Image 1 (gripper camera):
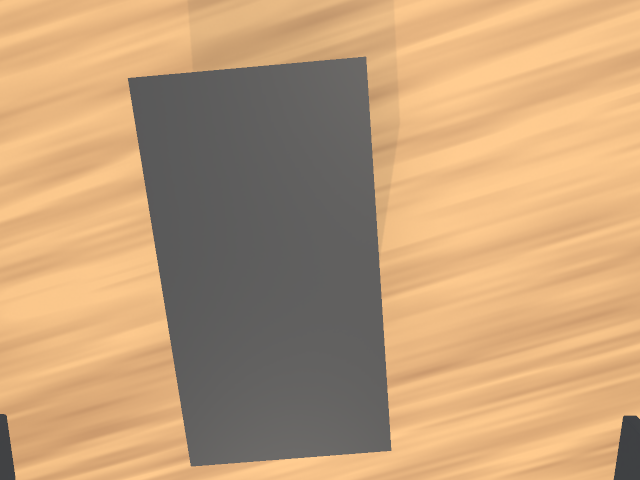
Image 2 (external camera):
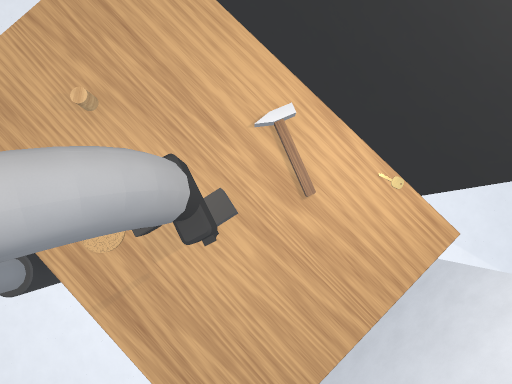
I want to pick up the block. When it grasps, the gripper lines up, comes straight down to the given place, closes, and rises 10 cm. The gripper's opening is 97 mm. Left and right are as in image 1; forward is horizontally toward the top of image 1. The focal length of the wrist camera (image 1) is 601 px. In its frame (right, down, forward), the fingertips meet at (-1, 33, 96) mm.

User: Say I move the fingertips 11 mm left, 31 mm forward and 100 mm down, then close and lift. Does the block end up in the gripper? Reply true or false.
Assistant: true
